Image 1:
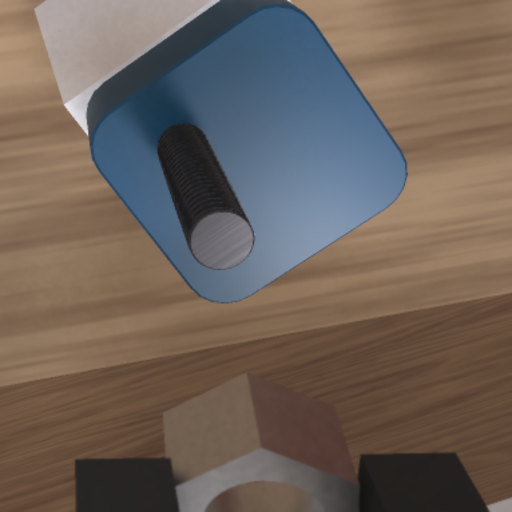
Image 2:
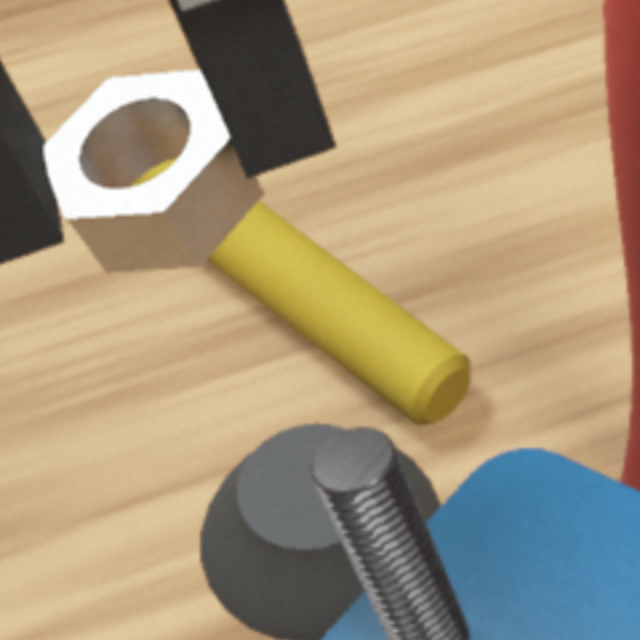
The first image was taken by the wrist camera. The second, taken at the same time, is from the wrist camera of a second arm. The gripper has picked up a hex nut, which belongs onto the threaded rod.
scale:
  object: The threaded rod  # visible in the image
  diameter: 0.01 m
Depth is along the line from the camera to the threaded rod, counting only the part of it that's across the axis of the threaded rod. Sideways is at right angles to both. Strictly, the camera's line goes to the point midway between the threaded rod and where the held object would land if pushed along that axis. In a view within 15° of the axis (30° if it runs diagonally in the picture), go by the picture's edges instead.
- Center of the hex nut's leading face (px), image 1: x=249, y=442
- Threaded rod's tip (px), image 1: x=221, y=240
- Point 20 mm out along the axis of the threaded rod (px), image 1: x=255, y=320
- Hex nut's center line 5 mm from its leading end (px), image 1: x=257, y=489
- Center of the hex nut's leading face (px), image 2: x=173, y=202
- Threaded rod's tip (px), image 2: x=352, y=458
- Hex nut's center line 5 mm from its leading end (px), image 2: x=151, y=167
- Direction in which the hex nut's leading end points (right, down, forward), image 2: [0.22, 0.54, 0.81]
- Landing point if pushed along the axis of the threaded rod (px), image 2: x=304, y=475
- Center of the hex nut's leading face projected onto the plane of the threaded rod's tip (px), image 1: x=183, y=241
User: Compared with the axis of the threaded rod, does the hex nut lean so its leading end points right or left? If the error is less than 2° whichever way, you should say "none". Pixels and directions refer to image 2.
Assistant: Right
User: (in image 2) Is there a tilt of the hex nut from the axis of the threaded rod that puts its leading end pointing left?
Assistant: No
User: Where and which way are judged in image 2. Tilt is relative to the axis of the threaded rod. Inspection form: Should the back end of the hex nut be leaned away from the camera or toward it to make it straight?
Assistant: The back end should be leaned 8° away from the camera.
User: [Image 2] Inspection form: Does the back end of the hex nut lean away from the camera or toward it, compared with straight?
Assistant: The back end leans 8° toward the camera.
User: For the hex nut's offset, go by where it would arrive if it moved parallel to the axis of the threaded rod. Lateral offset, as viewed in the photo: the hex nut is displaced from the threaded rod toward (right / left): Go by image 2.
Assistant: Left
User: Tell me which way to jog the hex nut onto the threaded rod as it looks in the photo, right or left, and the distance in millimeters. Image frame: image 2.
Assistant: Right, 5.5 millimeters
